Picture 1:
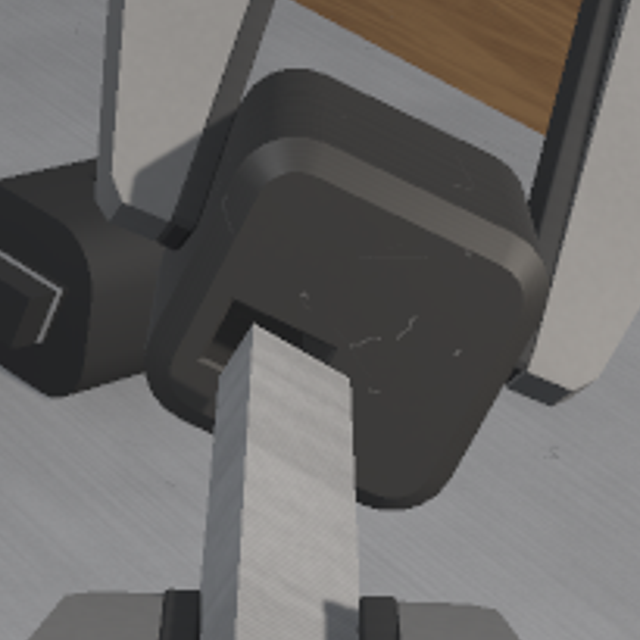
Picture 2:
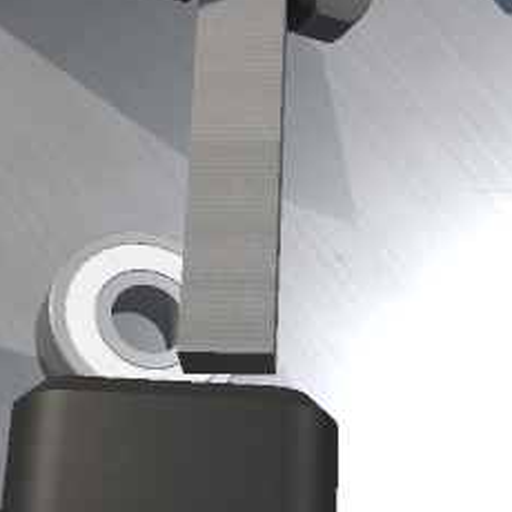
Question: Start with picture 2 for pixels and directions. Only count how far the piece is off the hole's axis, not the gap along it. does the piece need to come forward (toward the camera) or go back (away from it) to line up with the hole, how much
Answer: back, 1.4 mm
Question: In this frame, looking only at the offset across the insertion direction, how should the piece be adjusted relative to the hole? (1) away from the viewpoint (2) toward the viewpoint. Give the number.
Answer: 1
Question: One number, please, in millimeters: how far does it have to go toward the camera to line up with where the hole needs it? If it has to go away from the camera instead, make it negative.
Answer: -1.4 mm
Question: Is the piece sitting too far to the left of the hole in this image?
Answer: Yes
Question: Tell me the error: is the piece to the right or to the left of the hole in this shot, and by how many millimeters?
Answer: To the left, 0.8 millimeters
